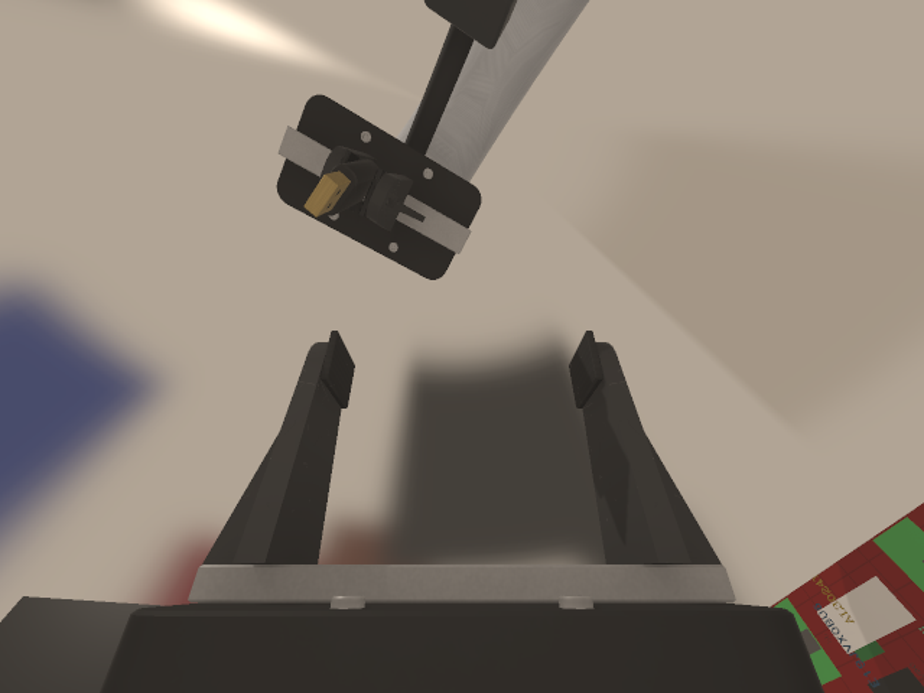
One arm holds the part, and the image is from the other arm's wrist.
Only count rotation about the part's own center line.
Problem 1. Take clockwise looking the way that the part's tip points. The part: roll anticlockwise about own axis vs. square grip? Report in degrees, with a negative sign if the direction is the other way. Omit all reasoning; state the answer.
14
